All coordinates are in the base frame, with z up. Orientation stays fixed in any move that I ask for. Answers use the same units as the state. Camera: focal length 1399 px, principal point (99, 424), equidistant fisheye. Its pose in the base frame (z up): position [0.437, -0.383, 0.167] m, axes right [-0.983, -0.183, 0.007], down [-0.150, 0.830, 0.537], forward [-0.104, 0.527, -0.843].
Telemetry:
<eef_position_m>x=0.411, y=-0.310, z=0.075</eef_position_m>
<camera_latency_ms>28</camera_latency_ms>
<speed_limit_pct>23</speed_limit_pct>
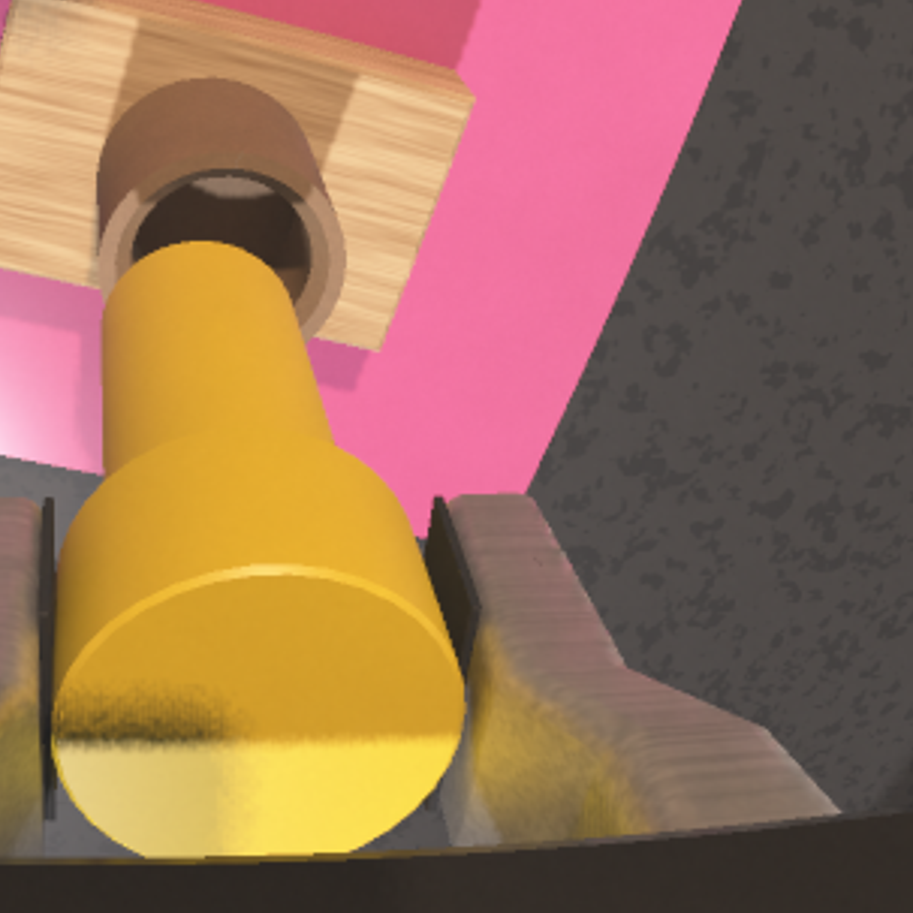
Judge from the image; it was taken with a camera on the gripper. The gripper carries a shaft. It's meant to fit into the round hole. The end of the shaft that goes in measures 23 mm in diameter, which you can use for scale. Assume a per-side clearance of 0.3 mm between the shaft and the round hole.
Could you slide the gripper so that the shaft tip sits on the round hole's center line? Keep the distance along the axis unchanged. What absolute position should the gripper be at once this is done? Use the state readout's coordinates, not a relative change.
x=0.407, y=-0.311, z=0.075
